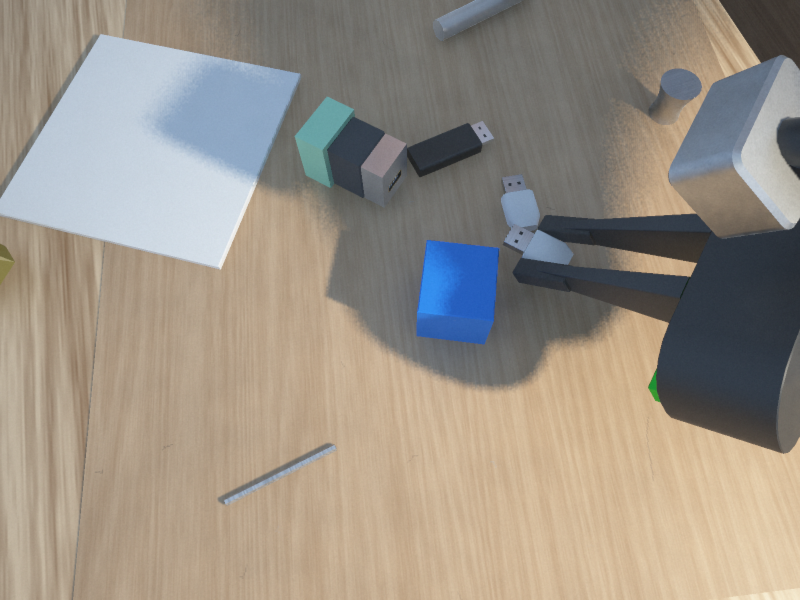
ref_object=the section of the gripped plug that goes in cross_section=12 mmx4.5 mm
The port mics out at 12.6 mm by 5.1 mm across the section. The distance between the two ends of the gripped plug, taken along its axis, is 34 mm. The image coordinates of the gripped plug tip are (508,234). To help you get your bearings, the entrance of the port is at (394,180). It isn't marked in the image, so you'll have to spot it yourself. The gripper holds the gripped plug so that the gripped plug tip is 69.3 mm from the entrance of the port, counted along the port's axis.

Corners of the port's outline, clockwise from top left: (400,169), (400,175), (389,191), (388,186)
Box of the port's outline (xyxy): [388, 169, 400, 191]
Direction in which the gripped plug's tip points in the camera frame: [-0.86, -0.47, 0.20]
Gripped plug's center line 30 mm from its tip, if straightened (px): (560,260)
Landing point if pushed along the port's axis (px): (394,177)
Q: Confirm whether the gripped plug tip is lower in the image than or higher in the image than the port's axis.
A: Higher
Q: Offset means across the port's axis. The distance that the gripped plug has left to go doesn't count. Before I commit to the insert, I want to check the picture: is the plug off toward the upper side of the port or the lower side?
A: It's off toward the upper side in the picture.
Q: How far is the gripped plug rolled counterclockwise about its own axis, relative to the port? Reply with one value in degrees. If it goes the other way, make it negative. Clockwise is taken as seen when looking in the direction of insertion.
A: 2
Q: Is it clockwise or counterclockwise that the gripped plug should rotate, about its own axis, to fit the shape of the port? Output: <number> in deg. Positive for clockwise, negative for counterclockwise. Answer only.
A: 2
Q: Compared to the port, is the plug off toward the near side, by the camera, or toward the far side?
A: Toward the near side, 3 mm.
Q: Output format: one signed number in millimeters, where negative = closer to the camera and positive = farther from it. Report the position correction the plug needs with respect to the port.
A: 3
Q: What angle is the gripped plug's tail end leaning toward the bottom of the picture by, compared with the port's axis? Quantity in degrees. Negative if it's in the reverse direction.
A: 0
